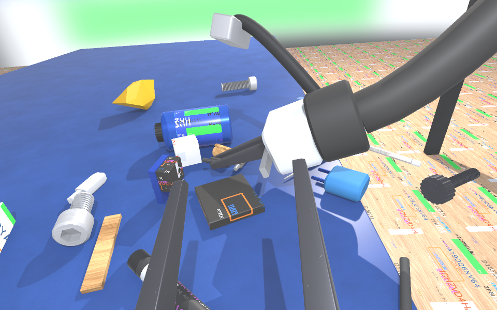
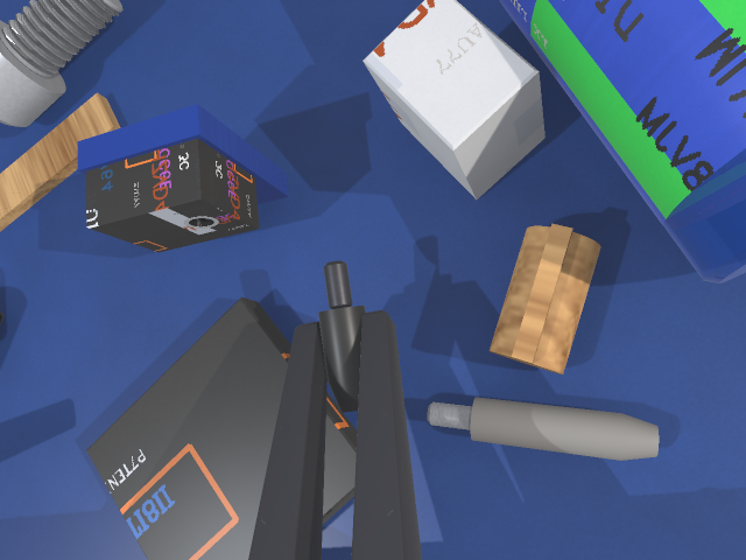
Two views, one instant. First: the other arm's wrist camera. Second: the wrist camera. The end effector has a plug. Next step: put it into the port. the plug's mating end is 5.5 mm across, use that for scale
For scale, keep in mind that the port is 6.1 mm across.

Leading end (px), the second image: (334, 262)
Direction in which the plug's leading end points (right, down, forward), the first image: [-0.98, -0.16, 0.14]
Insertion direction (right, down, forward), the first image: [-0.98, -0.04, 0.20]
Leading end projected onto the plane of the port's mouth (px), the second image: (327, 199)
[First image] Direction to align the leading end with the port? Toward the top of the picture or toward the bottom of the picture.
Down
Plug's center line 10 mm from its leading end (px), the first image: (210, 161)
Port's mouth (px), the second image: (201, 222)
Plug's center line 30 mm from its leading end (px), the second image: (353, 392)
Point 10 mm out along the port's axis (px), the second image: (203, 261)
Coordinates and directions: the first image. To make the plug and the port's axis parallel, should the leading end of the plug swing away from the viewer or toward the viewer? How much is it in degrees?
Away, 4°
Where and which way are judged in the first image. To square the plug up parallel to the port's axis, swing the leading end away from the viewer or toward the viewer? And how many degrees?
Away, 4°
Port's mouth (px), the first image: (179, 170)
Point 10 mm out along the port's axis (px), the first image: (187, 170)
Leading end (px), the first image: (202, 159)
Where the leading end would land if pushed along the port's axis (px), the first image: (190, 159)
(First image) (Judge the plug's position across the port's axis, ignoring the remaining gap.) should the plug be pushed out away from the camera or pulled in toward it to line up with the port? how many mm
pulled in toward the camera, 28.8 mm
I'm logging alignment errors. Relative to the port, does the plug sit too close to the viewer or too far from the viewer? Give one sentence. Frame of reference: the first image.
It sits too far from the viewer.
